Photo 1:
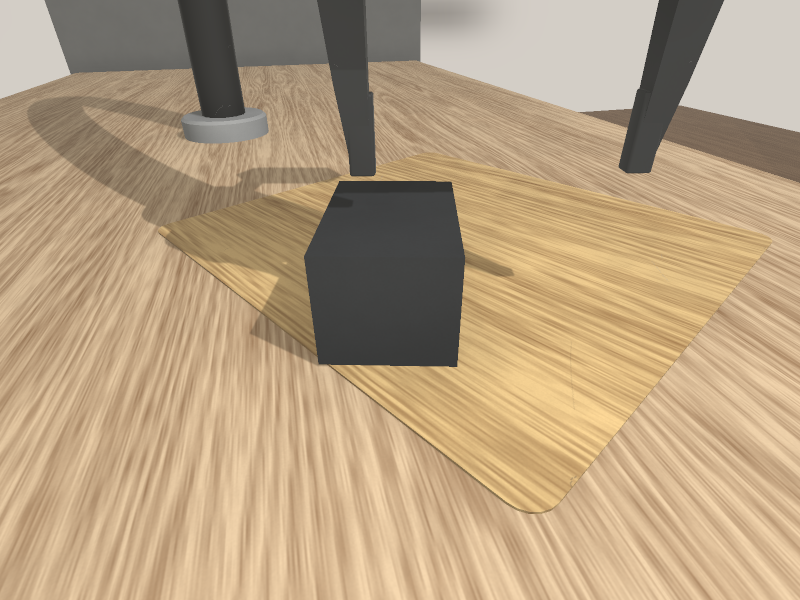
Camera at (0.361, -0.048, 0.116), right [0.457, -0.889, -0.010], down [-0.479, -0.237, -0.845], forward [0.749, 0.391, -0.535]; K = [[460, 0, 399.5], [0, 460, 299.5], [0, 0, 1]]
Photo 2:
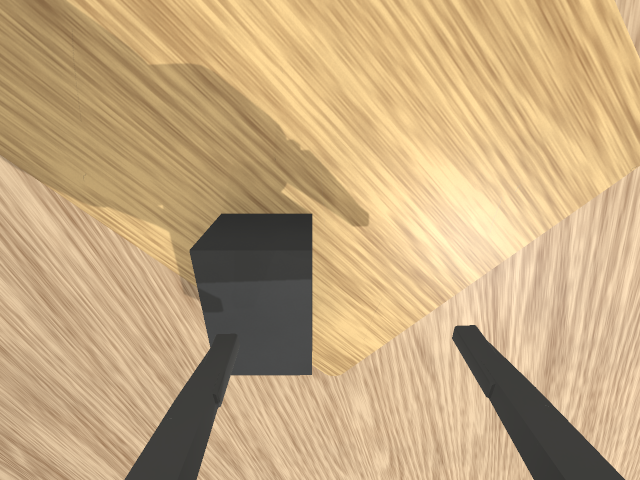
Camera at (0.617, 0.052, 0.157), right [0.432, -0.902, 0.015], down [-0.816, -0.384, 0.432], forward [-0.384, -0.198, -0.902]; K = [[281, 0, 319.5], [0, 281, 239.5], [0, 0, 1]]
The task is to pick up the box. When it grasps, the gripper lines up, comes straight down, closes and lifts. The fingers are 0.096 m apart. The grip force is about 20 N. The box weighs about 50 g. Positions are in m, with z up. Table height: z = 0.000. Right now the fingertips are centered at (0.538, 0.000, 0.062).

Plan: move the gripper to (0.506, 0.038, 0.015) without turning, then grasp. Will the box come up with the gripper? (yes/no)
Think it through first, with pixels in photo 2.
Open fingertips: (182, 298) and (337, 292)
Their height above the table: 0.015 m
Way in: clear.
The fingers overlap it by 0.032 m from their tips.
Width at the pads: 0.053 m
Once gripped, the pads press on it head-on.
Weight: about 50 g
Center of mass: (265, 292), 0.008 m horizontally from the middle of where it's gripped
The pads can hold that.
Answer: yes

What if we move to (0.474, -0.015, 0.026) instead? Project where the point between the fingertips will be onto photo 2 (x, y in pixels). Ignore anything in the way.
(315, 370)

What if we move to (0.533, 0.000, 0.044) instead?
(337, 317)

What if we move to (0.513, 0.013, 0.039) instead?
(299, 329)
